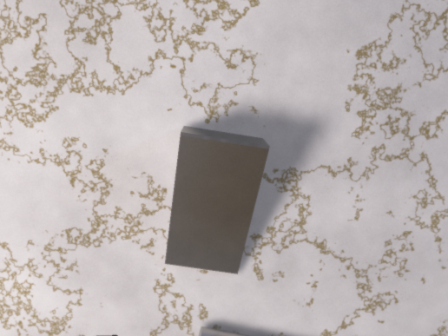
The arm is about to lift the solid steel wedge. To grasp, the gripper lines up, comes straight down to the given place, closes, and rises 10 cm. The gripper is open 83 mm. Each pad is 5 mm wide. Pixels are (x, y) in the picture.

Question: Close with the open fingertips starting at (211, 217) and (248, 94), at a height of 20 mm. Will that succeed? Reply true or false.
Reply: false
